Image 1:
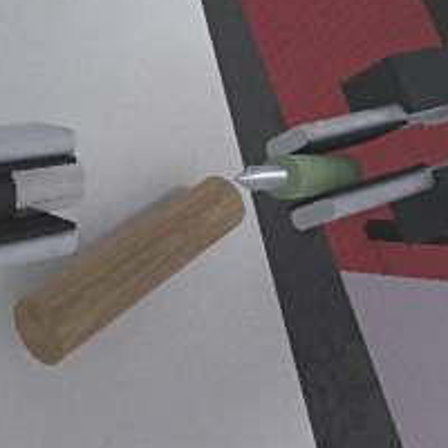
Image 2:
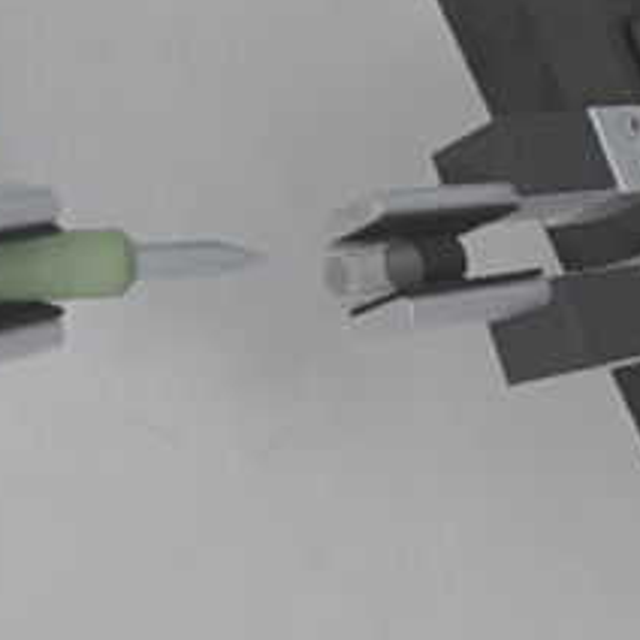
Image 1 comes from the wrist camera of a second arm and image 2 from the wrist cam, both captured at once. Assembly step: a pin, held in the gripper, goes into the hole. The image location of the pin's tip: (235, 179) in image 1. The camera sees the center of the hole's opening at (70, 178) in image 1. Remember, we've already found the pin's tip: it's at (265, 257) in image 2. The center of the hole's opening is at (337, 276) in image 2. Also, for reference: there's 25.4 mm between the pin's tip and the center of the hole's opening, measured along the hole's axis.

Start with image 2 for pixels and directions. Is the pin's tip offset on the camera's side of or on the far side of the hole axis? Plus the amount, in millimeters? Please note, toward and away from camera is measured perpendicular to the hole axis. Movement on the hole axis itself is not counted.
camera's side, 17.8 mm
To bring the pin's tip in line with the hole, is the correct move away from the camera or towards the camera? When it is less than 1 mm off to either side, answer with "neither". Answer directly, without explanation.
away
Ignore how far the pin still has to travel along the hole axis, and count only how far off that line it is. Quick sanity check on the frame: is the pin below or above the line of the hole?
Above
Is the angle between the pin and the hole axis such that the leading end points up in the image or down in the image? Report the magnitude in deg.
down, 6 degrees
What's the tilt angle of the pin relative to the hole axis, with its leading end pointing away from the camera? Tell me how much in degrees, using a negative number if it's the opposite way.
-18
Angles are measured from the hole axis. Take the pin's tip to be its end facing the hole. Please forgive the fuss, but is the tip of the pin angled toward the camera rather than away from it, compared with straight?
Yes
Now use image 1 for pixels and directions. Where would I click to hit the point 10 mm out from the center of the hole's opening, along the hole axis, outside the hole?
(112, 170)
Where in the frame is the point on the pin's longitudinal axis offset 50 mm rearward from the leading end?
(331, 173)
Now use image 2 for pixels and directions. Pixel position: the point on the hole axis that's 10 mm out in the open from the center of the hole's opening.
(287, 284)
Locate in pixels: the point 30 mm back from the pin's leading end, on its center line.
(48, 265)
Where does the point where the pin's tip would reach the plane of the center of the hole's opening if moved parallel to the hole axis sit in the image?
(403, 236)
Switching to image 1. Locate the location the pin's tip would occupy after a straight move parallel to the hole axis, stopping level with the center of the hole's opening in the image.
(129, 202)
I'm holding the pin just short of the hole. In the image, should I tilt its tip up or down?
Down
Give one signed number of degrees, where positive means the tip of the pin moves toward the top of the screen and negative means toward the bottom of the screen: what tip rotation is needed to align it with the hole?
-4
